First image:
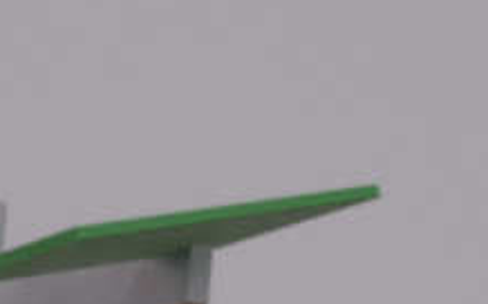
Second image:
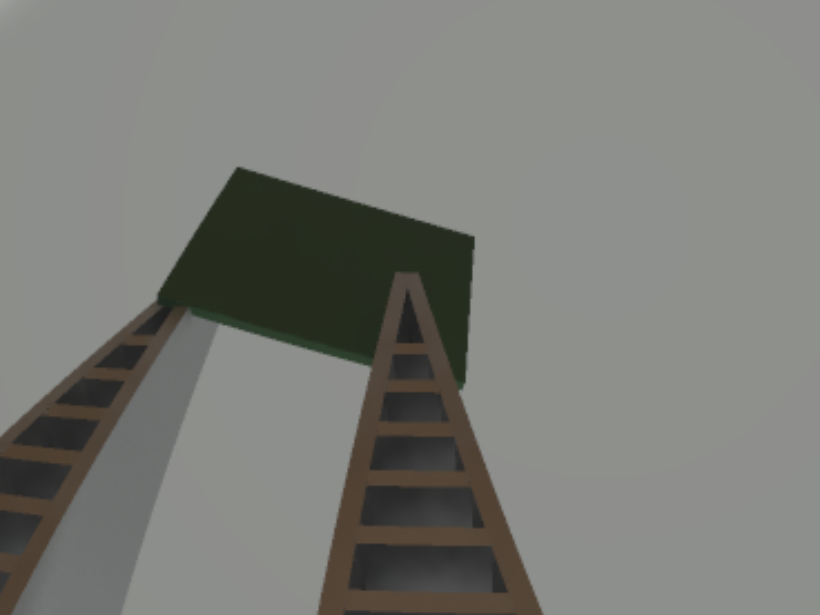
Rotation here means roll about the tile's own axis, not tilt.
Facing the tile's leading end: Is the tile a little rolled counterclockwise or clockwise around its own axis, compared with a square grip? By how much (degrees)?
counterclockwise, 18 degrees
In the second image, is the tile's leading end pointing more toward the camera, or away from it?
away
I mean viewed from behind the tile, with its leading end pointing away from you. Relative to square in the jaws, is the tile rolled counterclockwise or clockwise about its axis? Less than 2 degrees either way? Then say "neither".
clockwise
